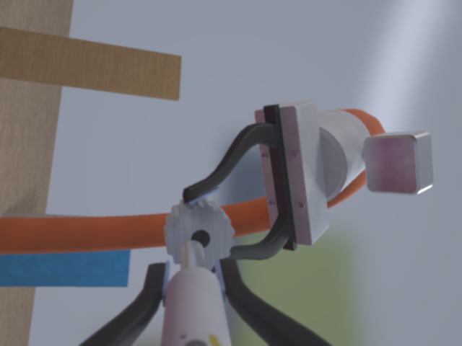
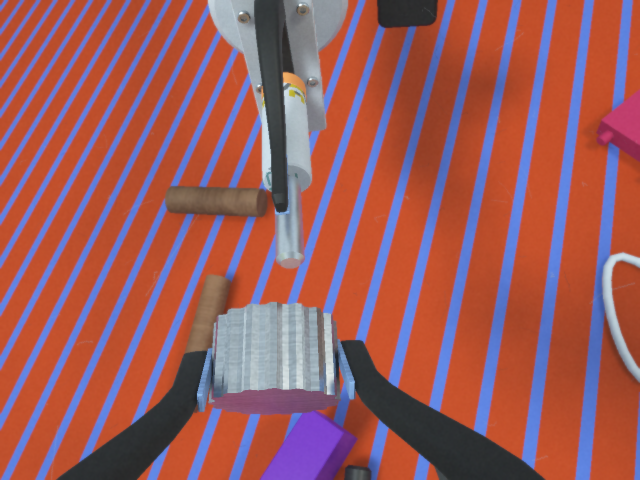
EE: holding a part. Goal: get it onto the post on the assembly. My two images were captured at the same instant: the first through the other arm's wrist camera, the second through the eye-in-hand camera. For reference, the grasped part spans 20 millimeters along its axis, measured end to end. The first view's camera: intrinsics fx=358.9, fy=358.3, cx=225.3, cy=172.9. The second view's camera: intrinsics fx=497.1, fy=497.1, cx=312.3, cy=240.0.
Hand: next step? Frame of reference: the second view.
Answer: Swing the part's rear end 5° toward the viewer, pivoting on its leading end. Shift the part 4.6 mm to the right and 3.3 mm away from the viewer. Then slide it straight on.
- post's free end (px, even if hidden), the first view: [192, 249]
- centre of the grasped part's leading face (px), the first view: [200, 239]
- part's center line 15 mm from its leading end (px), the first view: [197, 229]
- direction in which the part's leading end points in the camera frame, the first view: [0.19, 0.15, -0.97]
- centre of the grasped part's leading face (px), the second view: [275, 324]
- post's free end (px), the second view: [290, 263]
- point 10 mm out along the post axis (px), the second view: [291, 293]
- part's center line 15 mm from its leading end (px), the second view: [275, 382]
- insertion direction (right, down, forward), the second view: [-0.06, -0.83, 0.56]
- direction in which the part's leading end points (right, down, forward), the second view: [-0.03, -0.87, 0.49]
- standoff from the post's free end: 21.0 mm
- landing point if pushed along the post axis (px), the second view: [274, 257]
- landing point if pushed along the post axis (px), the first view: [202, 258]

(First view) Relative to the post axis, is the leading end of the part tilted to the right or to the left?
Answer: right

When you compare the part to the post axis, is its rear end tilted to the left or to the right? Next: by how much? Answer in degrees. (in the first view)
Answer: left, 5°
